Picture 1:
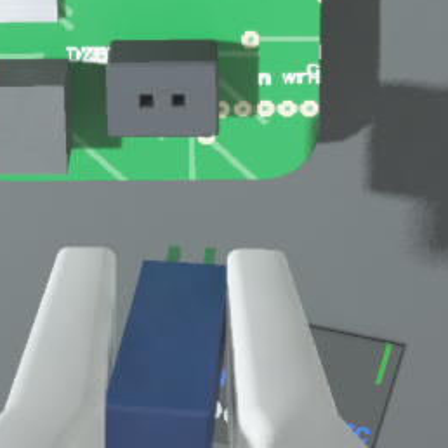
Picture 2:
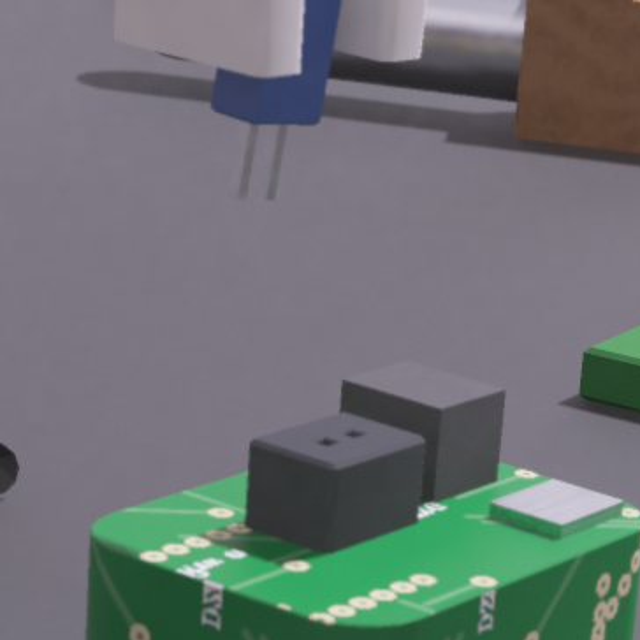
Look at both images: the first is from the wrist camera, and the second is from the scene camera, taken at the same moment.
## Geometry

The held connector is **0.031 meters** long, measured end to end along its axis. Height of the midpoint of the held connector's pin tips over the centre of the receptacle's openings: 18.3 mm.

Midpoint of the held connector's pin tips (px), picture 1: (193, 251)
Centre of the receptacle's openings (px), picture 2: (338, 437)
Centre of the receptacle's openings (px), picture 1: (162, 101)
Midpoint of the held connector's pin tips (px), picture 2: (250, 199)
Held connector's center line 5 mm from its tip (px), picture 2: (261, 137)
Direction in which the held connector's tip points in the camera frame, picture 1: [0.13, -0.21, 0.97]
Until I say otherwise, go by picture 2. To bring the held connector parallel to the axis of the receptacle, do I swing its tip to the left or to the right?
Right
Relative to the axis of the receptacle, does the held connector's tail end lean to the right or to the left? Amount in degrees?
Right, 6 degrees
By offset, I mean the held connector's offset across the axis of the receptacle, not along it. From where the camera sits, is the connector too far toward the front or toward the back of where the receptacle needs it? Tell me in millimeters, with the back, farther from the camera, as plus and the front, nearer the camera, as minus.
+2.7 mm
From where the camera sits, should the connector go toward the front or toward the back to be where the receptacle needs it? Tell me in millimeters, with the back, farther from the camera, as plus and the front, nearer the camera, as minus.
-2.7 mm
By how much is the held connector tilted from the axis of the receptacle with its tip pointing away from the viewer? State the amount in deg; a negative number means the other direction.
-3
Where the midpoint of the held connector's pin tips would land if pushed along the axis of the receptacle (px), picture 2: (237, 419)
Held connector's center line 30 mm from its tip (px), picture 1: (157, 432)
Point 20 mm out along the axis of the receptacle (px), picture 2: (356, 196)
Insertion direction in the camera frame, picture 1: [0.03, -0.26, 0.96]
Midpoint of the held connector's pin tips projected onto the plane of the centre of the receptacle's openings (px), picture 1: (190, 168)
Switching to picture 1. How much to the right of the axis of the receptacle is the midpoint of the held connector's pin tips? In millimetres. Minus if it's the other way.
3.0
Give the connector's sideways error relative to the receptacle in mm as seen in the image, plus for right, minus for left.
+3.0 mm
